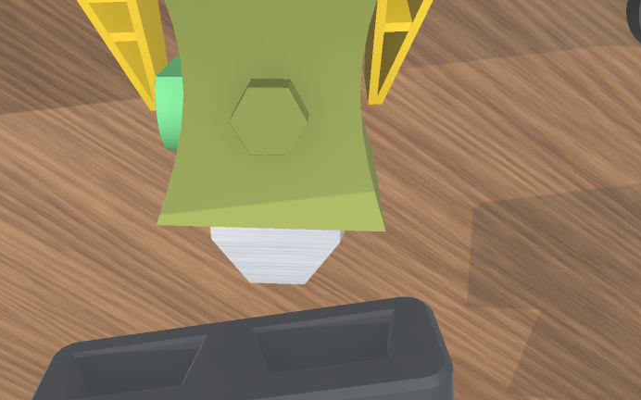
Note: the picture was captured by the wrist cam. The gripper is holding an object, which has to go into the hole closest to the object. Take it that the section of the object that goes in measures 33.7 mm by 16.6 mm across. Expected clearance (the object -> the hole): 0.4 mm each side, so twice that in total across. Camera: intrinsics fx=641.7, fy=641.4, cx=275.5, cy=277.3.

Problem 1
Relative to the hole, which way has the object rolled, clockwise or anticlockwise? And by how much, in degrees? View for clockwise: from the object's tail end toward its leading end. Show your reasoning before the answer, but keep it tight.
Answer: Across its leading end, its midline runs from (245, 273) to (311, 276)
Matched to the hole, that would run from (245, 275) to (311, 274)
So it's rolled about 4° clockwise
Final answer: 4° clockwise

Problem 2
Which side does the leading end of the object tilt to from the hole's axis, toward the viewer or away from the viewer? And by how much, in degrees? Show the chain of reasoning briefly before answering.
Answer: If it were straight, the object would be seen about 61° from end-on
It's seen about 60° from end-on
Its tail end leans 61 - 60 = 1° toward the viewer, so its leading end points away from the viewer
Final answer: 1° away

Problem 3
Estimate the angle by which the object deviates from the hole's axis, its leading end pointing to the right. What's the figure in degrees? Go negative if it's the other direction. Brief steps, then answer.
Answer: Leading end at (278, 274)
50 mm back along its center line: (277, 44)
If it were straight, that would be at (233, 47)
The difference has a component of 43.3 px to the right
At about 5.34 px/mm, that's 43.3 / 5.34 = 8.1 mm
Its tail end leans asin(8.1 / 50) = 9° that way, so its leading end points to the left
Final answer: -9
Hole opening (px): (323, 340)
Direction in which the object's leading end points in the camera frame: [0.01, 0.86, 0.51]
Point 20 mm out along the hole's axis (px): (312, 269)
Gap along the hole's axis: 20.2 mm
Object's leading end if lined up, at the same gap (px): (312, 269)
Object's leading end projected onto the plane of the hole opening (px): (292, 346)
